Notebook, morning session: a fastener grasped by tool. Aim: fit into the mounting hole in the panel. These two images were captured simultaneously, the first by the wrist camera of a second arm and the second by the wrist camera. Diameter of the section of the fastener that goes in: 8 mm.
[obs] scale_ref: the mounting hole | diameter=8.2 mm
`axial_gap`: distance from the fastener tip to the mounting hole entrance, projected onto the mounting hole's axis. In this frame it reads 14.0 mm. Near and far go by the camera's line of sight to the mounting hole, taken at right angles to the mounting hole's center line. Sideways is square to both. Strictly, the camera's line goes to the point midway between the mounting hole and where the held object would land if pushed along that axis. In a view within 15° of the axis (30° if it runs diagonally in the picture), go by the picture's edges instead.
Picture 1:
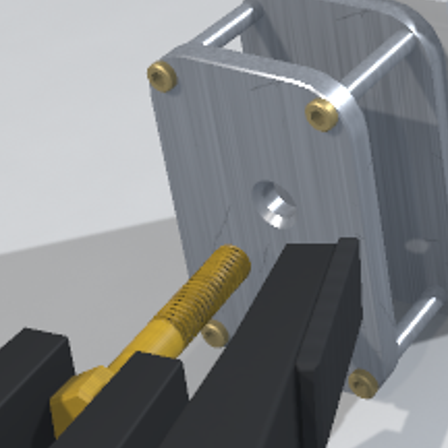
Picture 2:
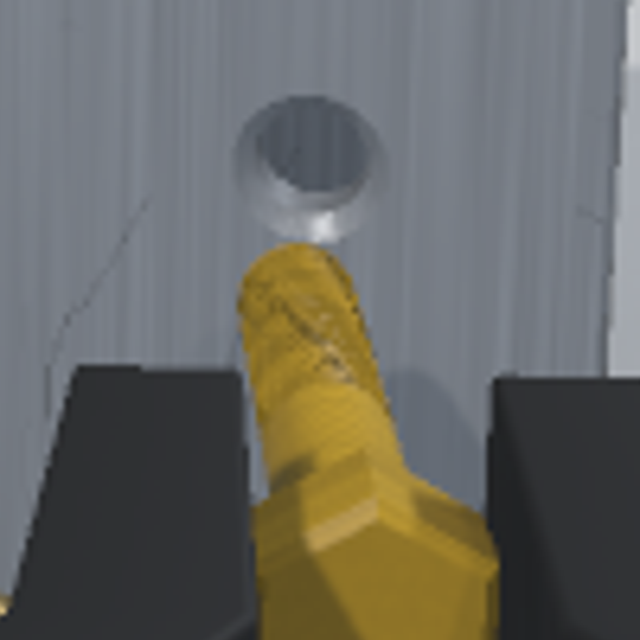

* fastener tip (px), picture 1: (233, 261)
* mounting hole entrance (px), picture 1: (274, 204)
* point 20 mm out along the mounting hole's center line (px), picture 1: (208, 267)
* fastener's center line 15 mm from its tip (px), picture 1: (191, 308)
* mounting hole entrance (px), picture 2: (310, 168)
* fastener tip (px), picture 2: (296, 297)
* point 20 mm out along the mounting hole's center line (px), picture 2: (282, 293)
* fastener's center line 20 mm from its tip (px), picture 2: (323, 419)
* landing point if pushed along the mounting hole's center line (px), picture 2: (314, 210)
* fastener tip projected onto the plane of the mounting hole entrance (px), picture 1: (278, 218)

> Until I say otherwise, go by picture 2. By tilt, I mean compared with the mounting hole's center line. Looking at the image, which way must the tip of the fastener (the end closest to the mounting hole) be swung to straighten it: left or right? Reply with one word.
right

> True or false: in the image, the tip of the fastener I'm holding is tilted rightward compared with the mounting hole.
False

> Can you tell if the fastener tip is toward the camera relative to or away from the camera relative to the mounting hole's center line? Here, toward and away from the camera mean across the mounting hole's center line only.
away

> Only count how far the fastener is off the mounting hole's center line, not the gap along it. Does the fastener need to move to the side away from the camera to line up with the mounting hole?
No

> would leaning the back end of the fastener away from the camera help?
yes

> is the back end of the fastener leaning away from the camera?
no
